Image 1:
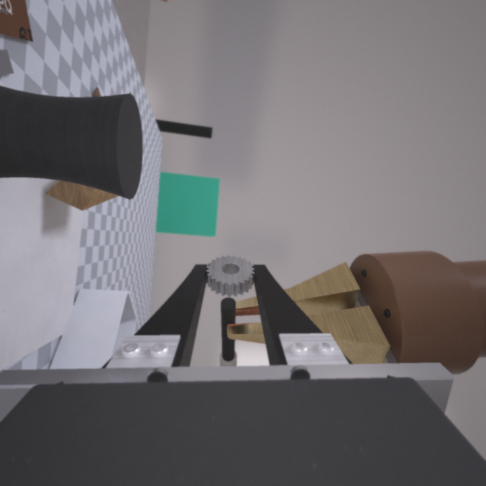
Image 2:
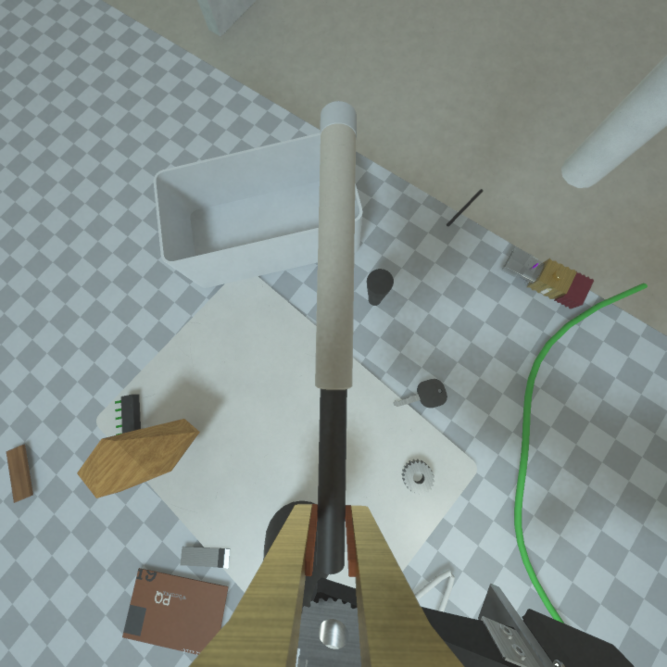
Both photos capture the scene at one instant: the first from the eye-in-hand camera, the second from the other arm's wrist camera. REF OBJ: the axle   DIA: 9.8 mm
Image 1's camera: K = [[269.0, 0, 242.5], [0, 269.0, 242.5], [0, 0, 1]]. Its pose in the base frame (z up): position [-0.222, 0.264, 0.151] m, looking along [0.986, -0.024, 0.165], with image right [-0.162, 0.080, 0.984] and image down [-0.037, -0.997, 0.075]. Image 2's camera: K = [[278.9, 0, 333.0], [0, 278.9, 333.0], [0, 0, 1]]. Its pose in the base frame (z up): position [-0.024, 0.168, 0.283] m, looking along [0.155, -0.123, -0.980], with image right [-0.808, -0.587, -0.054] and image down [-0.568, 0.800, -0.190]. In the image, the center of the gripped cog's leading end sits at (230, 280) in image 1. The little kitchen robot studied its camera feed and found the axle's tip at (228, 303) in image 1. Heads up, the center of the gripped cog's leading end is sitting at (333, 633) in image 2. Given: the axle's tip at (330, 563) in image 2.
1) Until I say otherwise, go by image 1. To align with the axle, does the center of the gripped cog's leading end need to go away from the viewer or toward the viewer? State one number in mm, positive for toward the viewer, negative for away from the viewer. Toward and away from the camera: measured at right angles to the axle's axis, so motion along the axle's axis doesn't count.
-1.5
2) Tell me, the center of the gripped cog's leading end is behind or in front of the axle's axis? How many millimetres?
1.5 mm in front
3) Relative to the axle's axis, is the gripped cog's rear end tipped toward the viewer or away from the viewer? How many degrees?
6 degrees away
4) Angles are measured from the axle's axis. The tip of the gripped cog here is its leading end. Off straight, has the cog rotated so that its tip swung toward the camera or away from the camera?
Toward the camera
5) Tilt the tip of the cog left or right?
Right
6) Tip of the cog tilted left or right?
Left
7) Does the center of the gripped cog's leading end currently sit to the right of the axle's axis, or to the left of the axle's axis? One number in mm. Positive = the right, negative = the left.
1.1
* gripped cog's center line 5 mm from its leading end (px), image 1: (230, 273)
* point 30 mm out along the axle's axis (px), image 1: (228, 268)
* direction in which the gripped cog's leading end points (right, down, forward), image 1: [-0.06, 0.86, 0.51]
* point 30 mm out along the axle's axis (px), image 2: (328, 656)
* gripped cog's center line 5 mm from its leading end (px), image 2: (332, 649)
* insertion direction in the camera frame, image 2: [0.02, -1.00, 0.06]
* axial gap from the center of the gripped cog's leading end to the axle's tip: 21.5 mm
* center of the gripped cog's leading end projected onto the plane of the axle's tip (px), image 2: (334, 565)
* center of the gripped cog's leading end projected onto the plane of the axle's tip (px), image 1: (230, 305)
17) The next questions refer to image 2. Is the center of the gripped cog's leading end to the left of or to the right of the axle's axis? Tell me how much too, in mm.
1.5 mm right
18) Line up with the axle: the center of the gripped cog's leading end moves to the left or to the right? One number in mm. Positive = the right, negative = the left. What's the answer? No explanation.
-1.5
